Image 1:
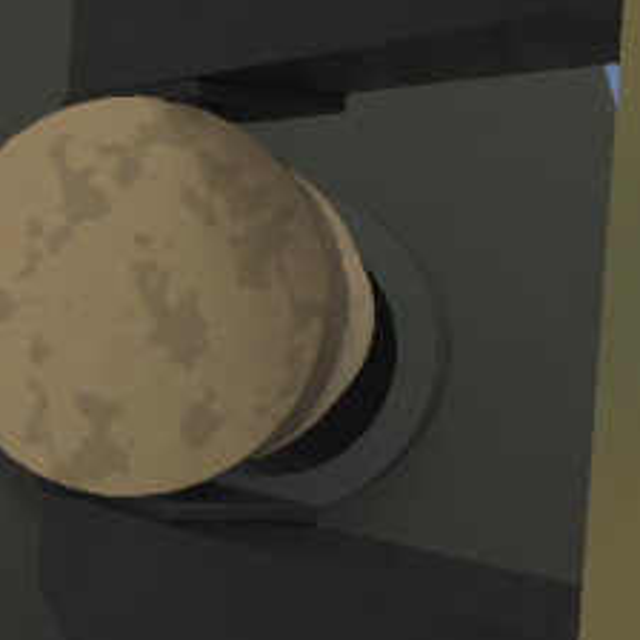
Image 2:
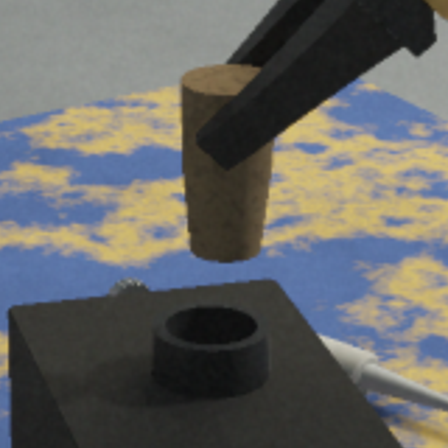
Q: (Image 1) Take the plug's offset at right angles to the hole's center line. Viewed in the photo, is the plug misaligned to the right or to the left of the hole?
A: Right
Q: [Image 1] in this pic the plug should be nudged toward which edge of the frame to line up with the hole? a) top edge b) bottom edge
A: b
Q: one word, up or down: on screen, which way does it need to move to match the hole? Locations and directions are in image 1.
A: down
